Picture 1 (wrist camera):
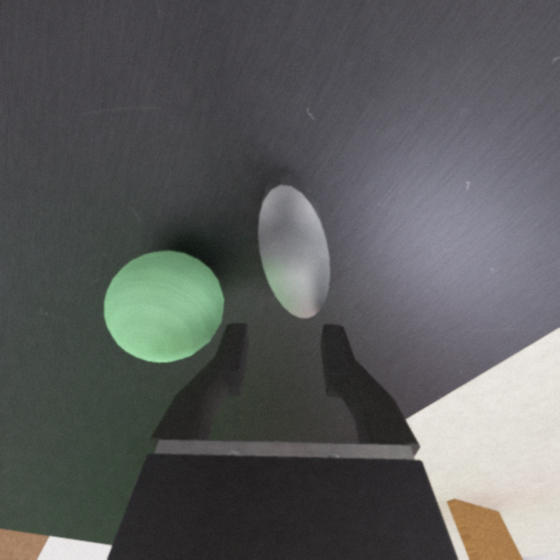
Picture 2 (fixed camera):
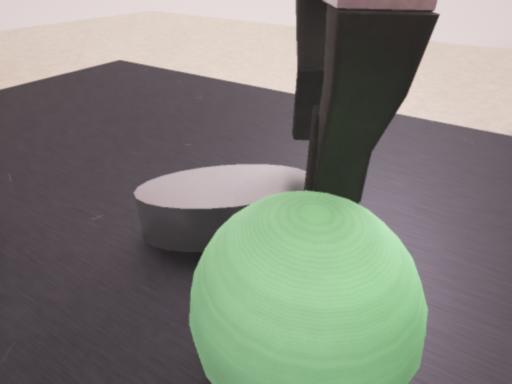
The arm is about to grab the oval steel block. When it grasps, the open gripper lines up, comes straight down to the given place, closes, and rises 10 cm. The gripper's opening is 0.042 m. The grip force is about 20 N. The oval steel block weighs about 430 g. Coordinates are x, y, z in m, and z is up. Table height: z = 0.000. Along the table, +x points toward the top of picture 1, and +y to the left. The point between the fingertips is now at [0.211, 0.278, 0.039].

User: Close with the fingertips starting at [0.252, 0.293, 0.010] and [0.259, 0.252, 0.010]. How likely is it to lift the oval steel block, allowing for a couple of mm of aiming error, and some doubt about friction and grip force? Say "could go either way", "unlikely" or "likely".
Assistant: likely
